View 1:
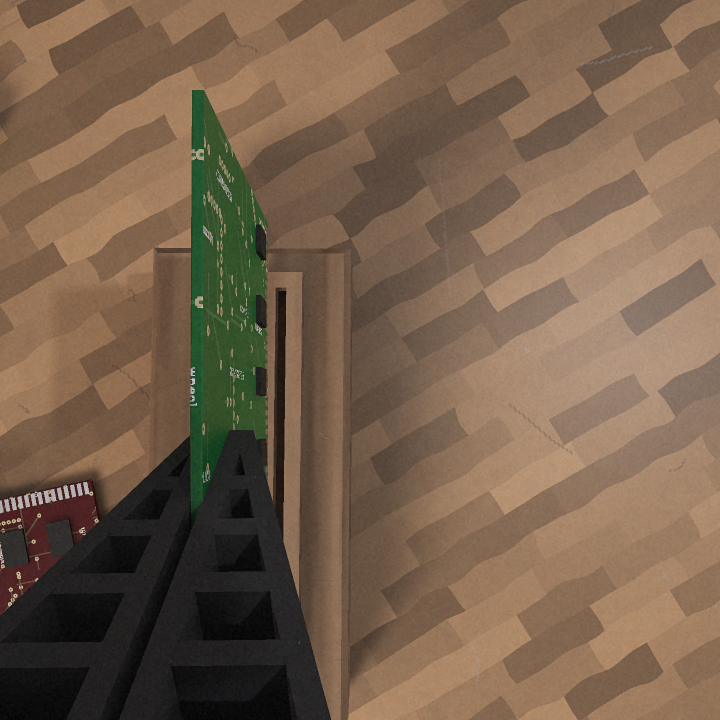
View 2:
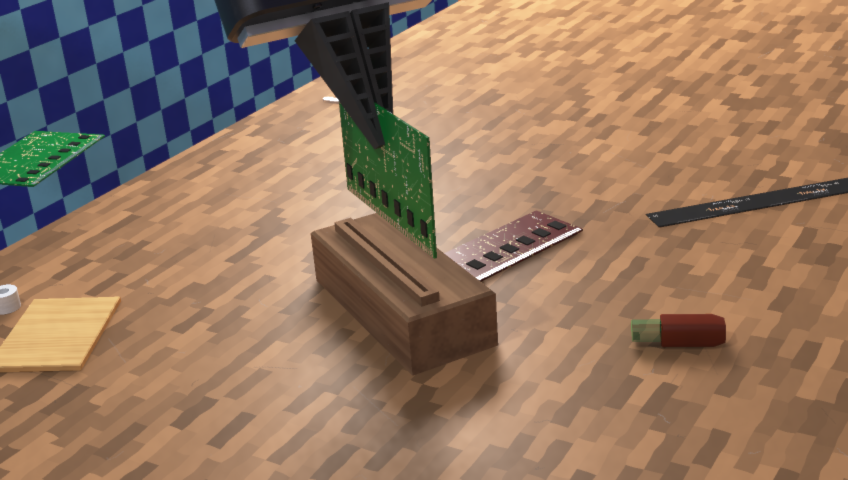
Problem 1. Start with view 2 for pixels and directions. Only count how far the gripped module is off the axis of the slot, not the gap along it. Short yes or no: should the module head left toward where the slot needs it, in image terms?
Yes

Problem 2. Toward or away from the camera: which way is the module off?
Toward the camera
